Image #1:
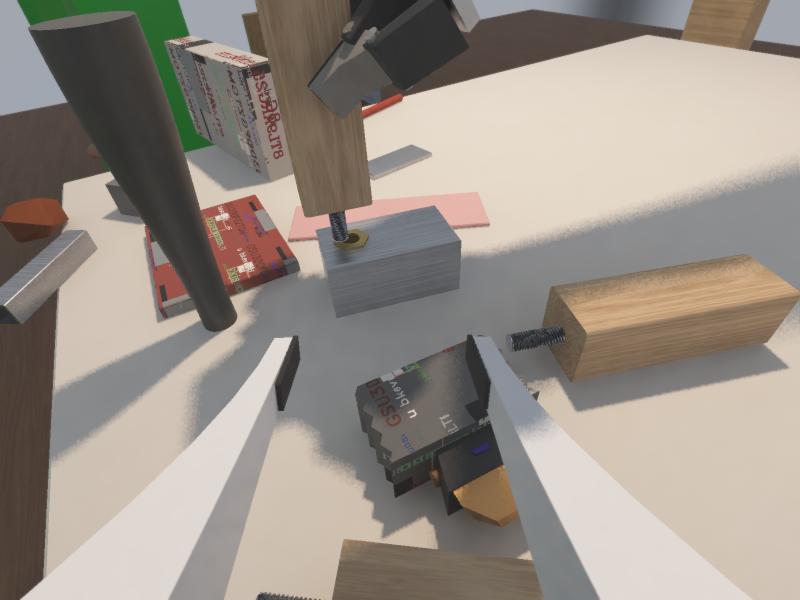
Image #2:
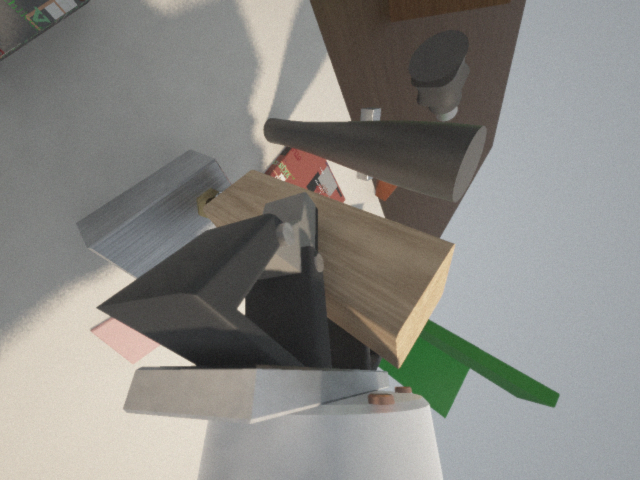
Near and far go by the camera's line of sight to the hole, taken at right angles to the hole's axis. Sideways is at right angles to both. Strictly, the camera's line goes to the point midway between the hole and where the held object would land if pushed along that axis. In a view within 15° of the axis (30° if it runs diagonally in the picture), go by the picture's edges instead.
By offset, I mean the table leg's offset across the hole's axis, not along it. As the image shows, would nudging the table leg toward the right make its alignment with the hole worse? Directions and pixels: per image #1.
No

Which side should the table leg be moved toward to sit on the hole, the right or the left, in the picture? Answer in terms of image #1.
right

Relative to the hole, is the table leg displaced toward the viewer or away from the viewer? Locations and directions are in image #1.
Toward the viewer

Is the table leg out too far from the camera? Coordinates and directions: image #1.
No
